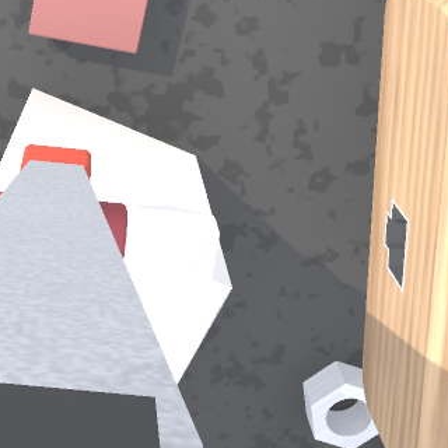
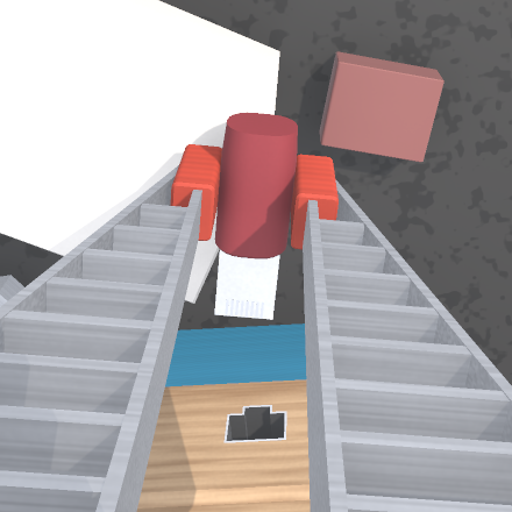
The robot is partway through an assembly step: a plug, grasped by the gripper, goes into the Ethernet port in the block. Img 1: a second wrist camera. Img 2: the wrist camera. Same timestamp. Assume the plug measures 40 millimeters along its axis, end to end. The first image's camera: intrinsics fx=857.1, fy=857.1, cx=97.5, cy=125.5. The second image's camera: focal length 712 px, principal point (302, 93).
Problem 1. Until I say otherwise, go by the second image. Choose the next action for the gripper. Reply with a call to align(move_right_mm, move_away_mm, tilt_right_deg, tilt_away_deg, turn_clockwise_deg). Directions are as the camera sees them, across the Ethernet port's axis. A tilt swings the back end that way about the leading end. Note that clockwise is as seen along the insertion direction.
align(0.1, 0.7, -9, 1, 1)
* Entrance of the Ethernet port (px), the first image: (397, 244)
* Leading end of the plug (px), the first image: (212, 255)
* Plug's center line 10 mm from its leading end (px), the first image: (152, 249)
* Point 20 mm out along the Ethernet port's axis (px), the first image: (276, 250)
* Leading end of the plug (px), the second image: (244, 308)
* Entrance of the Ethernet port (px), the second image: (256, 426)
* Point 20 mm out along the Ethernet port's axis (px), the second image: (248, 349)
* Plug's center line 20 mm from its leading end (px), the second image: (253, 220)
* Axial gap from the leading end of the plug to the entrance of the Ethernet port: 30.8 mm
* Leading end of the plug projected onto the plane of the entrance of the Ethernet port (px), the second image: (256, 429)
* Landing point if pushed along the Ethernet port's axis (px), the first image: (398, 247)
